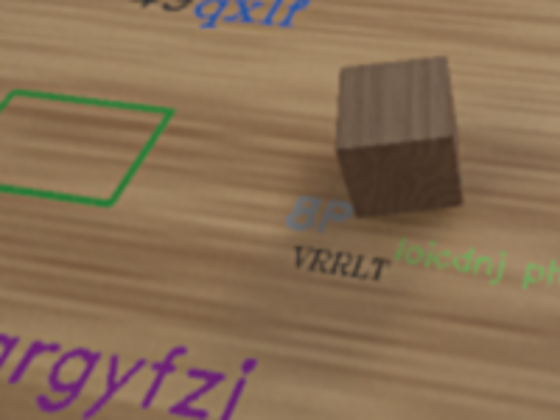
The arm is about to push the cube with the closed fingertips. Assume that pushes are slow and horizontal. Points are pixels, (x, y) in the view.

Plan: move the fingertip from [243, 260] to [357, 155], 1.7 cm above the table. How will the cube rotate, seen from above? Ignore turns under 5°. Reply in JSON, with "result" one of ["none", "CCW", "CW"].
{"result": "none"}
